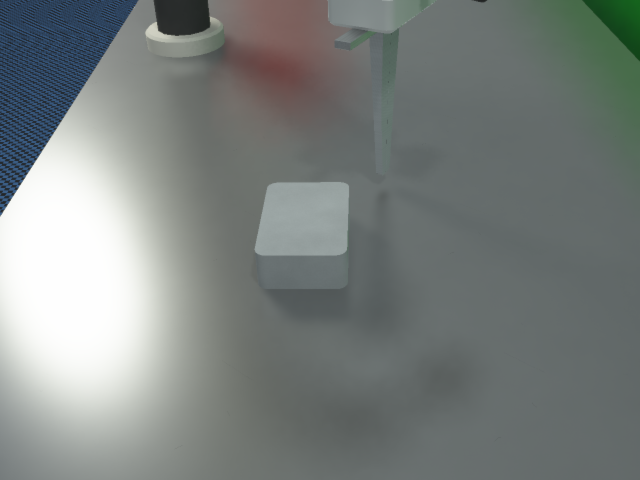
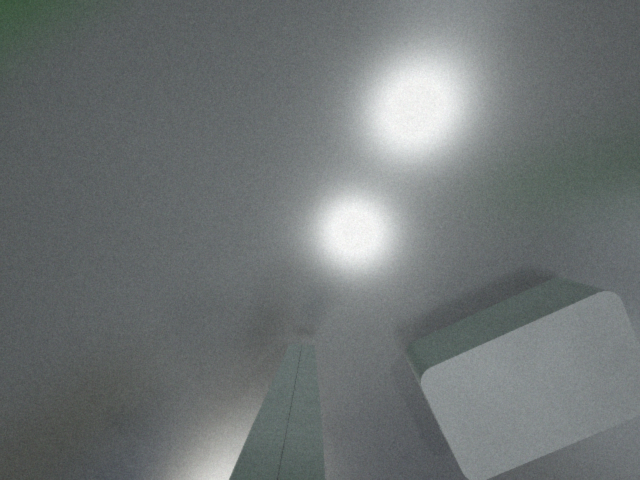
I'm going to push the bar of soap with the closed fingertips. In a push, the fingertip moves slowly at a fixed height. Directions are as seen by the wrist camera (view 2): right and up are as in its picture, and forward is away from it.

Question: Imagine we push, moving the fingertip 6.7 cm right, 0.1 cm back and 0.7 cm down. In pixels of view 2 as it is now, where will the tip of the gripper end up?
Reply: [436, 362]

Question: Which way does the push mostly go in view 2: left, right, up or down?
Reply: right

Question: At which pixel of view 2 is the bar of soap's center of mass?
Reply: [520, 373]

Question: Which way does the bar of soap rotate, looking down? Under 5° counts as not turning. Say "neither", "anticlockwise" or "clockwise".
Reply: neither

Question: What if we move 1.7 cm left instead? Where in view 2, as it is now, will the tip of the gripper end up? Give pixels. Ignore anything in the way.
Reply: [267, 348]

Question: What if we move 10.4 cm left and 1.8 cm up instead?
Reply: [92, 312]
